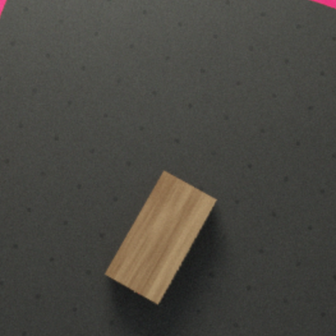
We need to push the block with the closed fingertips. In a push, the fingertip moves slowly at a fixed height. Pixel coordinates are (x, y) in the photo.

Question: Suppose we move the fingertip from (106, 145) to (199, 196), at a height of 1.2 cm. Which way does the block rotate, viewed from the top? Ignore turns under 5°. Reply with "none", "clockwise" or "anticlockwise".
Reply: clockwise
